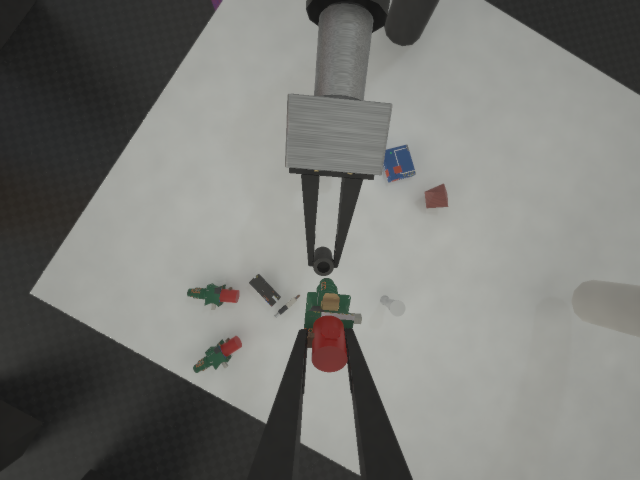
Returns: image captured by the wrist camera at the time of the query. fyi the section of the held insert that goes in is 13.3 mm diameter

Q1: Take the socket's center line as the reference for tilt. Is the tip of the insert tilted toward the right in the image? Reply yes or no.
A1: yes
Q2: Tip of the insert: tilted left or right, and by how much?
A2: Right by 1.7°
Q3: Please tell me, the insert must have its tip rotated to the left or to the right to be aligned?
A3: To the left.
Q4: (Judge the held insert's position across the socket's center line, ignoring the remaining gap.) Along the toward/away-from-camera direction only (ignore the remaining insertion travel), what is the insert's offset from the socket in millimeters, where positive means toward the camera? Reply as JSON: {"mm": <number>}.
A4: {"mm": 18.7}
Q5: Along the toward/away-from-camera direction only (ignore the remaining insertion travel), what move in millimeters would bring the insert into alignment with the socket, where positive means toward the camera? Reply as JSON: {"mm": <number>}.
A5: {"mm": -18.7}
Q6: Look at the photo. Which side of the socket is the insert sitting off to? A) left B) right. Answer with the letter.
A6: B
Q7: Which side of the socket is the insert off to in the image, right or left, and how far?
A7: Right, 1.9 mm
